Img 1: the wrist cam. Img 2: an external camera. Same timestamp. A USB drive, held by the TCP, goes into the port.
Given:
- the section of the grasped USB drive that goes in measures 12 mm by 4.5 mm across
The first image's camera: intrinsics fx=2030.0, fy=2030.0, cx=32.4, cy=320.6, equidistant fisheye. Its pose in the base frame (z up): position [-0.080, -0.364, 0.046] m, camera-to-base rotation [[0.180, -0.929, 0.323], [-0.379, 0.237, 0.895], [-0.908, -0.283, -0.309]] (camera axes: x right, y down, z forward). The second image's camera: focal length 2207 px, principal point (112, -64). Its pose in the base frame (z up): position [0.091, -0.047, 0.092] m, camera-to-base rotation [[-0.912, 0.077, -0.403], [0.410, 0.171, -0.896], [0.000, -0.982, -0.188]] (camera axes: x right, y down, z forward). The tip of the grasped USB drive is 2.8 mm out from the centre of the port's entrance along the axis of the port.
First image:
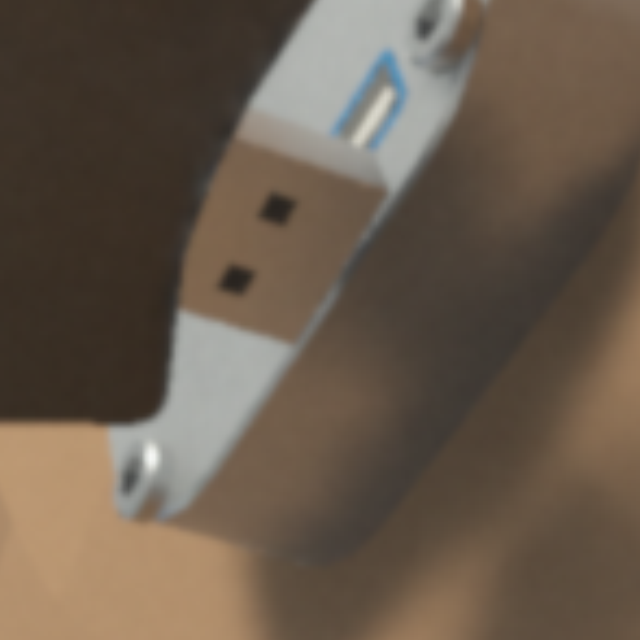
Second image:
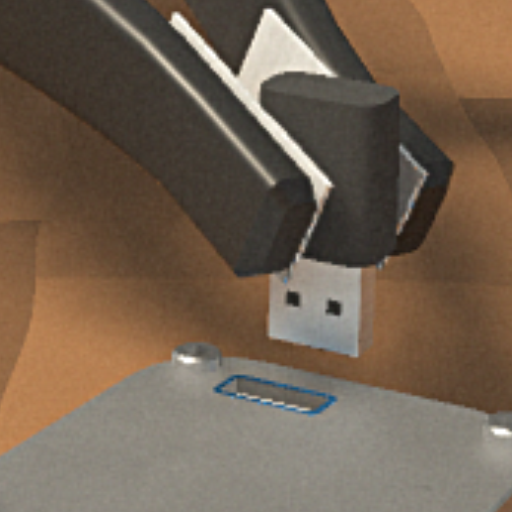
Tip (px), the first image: (336, 250)
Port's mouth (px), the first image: (344, 153)
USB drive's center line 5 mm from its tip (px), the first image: (261, 225)
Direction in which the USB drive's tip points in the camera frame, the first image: [0.92, 0.27, 0.28]
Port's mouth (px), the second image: (274, 394)
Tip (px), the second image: (319, 342)
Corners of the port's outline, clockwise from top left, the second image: (218, 390), (238, 376), (331, 398), (312, 412)
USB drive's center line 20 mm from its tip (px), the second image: (325, 183)
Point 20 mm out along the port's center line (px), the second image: (277, 229)
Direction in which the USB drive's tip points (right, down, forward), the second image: [-0.01, 0.98, 0.22]
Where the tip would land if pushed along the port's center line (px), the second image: (319, 364)
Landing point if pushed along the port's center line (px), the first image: (377, 264)
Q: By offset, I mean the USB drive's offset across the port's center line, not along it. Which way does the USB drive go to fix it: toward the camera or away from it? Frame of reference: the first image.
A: Away from the camera, 9.5 mm.
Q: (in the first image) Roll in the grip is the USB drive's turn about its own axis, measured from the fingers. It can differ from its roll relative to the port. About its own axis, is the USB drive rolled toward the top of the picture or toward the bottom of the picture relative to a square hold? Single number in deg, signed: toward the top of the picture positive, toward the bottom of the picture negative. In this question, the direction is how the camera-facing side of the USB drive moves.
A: 24.6
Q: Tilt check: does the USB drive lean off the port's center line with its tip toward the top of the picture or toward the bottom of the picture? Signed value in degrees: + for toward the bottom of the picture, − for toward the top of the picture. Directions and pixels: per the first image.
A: -0.9
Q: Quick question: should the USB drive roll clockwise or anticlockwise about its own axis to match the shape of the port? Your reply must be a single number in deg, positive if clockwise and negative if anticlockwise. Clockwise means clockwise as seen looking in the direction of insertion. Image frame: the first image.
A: 1.8
